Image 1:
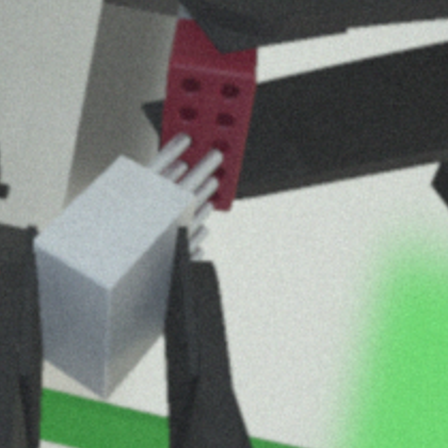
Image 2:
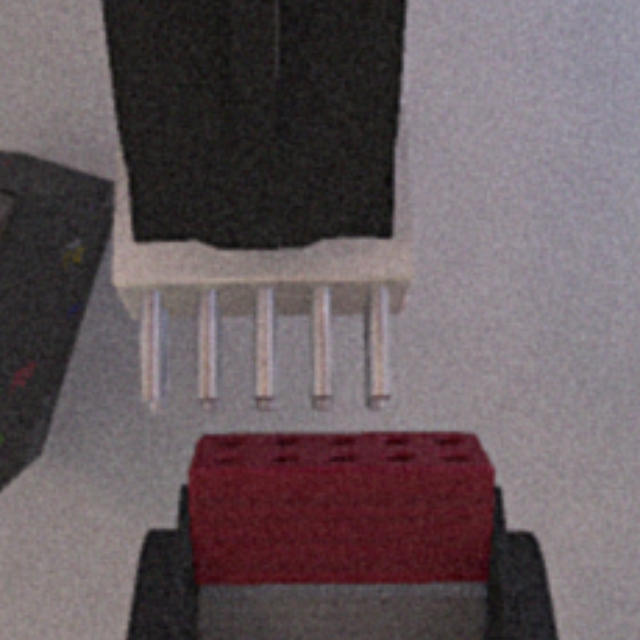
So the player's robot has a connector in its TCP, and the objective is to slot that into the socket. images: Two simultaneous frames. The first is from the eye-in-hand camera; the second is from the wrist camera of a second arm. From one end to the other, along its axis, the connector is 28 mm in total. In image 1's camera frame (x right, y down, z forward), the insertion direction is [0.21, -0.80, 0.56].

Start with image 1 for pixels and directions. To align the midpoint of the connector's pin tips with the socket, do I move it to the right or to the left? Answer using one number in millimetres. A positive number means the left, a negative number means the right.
-0.3

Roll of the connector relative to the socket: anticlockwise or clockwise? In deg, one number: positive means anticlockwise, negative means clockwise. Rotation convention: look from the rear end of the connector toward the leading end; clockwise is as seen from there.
0

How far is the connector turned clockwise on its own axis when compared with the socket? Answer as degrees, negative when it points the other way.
0

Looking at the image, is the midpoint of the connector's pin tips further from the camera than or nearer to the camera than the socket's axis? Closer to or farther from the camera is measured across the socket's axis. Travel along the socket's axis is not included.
Further

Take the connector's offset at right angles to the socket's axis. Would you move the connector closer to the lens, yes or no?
Yes
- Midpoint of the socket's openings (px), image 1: [202, 145]
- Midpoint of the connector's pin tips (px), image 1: [192, 198]
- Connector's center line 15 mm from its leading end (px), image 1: [131, 264]
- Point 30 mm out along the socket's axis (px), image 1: [175, 321]
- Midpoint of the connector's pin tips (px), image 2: [265, 404]
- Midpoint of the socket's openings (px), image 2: [340, 448]
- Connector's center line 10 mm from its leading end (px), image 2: [265, 299]
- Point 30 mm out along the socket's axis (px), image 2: [338, 114]
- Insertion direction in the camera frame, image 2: [0.02, 0.91, 0.41]
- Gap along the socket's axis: 4.2 mm
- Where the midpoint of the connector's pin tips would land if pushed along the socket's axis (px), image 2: [267, 448]
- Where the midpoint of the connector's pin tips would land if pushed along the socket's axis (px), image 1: [195, 178]

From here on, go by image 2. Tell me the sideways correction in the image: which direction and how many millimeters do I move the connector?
Right, 6.7 mm

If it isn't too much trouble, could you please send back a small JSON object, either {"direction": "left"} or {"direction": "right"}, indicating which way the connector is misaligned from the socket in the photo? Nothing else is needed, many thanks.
{"direction": "left"}
